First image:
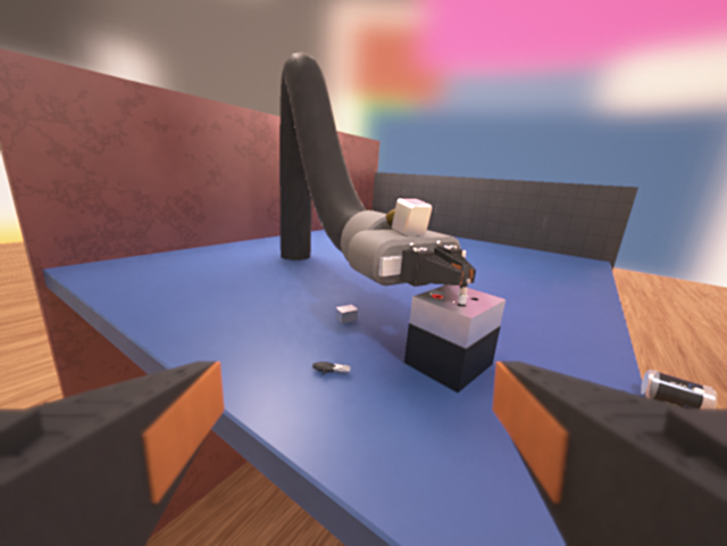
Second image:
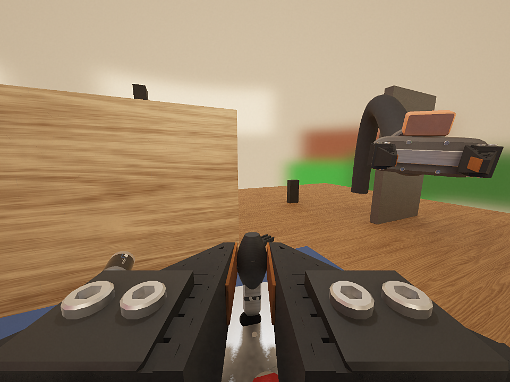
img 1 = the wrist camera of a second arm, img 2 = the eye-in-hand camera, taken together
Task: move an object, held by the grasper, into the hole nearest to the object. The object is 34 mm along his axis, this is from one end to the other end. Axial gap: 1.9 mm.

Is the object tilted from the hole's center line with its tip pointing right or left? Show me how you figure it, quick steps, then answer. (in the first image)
Tip at (461, 303)
30 mm back along its center line: (464, 269)
If it were straight, that would be at (467, 270)
The difference has a component of 2.7 px left
At about 1.25 px/mm, that's 2.7 / 1.25 = 2.2 mm
Its rear end leans asin(2.2 / 30) = 4° that way, so its tip points right
Answer: Right

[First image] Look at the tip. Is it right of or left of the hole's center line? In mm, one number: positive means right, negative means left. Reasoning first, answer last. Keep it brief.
Tip at (461, 303), hole at (461, 304)
Gap along the axis ≈ 1.9 mm
Pushed straight in, it lands at (461, 305)
Its miss has a component of 0.3 px right
Scale that way ≈ 1.21 px/mm
Offset = 0.3 / 1.21 = 0.2 mm
Answer: 0.2

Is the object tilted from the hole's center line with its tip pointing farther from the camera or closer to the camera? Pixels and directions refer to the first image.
Closer

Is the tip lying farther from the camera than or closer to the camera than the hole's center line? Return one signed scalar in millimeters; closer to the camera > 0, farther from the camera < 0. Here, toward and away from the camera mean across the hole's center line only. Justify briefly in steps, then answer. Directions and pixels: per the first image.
The first image: tip at (461, 303), hole at (461, 304)
The second image: tip at (252, 312), hole at (250, 318)
Let g be the gap along the axis, d the offset away from the first image's camera, and s the offset to the right in the first image
s ≈ 0.3 mm
In the first image it looks 1.3 mm out along the axis: 0.94 g + 0.35 d = 1.3
In the second image it looks 0.7 mm across the axis (right is positive): -0.8 d - 0.61 s = 0.7
Solving: g = 1.8 mm, d = -1.1 mm
Answer: 1.1

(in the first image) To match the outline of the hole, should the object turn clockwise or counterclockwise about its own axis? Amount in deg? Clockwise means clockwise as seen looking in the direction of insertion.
7° counterclockwise
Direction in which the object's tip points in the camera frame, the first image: [-0.02, 0.98, 0.22]
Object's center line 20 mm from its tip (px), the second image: (252, 269)
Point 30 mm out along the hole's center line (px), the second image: (249, 247)
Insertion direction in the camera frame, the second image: [0.00, 0.98, 0.17]
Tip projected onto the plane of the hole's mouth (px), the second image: (252, 316)
